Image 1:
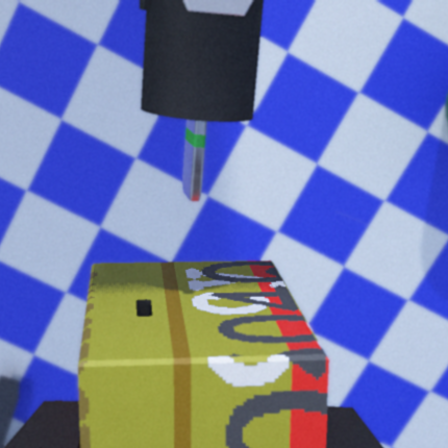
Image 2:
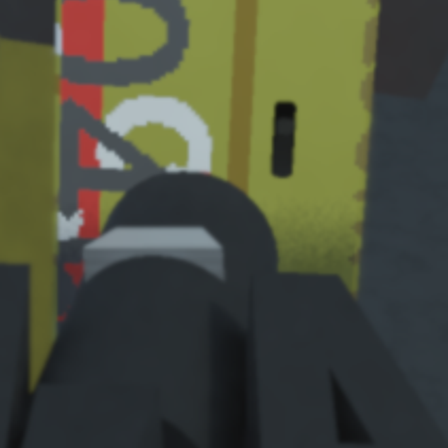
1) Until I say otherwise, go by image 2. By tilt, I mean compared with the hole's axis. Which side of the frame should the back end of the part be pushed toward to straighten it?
Right

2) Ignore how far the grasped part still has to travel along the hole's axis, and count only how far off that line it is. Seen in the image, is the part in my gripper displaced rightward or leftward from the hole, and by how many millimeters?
Leftward, 4.3 mm

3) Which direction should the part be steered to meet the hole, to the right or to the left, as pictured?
It should be steered to the right.

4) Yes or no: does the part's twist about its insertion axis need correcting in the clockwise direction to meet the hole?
Yes

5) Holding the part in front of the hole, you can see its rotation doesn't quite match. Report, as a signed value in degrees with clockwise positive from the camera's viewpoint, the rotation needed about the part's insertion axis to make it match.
+6 degrees

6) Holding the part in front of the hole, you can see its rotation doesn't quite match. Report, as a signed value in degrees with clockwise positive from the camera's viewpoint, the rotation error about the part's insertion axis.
-6 degrees
